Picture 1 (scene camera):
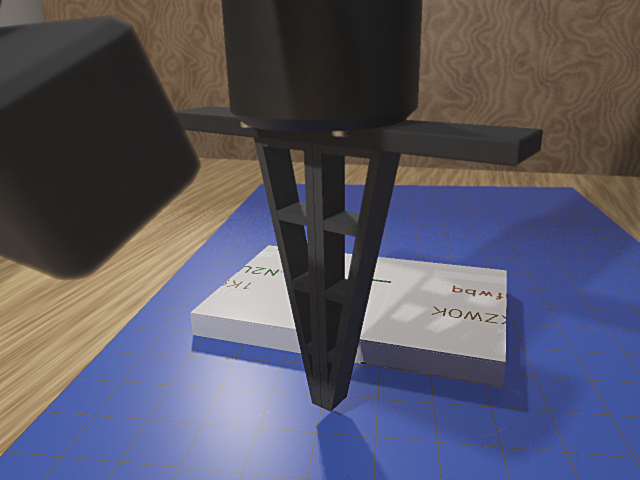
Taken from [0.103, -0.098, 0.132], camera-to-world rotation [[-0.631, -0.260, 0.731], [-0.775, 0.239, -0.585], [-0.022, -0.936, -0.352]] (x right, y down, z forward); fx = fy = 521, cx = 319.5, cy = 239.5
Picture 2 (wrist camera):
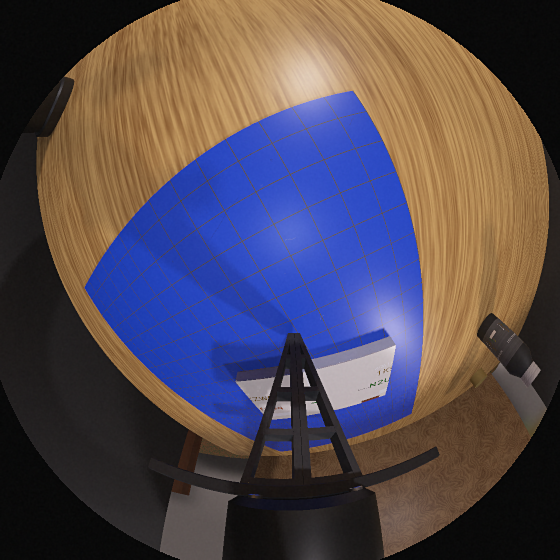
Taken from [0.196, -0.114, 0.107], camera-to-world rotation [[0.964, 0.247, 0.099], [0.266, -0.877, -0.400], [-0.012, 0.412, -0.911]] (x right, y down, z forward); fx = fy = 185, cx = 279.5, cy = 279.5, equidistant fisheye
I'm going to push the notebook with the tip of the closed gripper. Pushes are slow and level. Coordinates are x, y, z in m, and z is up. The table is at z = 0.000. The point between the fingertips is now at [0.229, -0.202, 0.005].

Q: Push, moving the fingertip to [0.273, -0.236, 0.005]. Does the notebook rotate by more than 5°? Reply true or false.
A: true

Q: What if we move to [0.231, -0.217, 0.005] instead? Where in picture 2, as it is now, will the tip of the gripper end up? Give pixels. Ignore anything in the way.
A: [288, 352]

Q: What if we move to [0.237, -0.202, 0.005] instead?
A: [303, 340]
